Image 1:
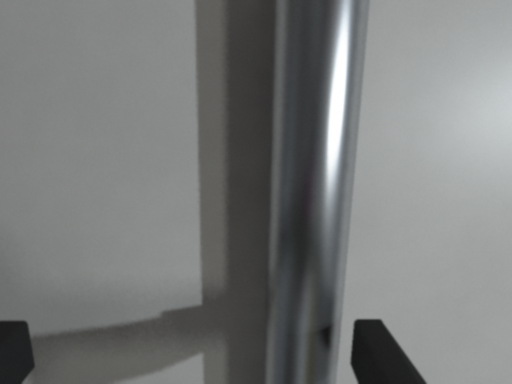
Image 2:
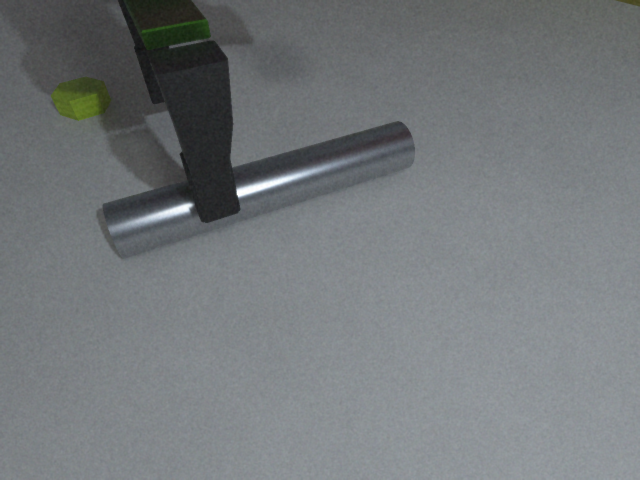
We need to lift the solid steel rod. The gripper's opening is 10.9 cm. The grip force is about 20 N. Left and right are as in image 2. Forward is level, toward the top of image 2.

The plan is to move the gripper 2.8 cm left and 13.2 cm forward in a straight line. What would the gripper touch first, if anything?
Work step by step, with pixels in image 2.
Path of the gripper's tip: [188, 145] to [188, 46]
Height above the table: 2.5 cm to 2.5 cm
After 0.7 cm, a finger hits the solid steel rod at [231, 190].
Answer: The solid steel rod
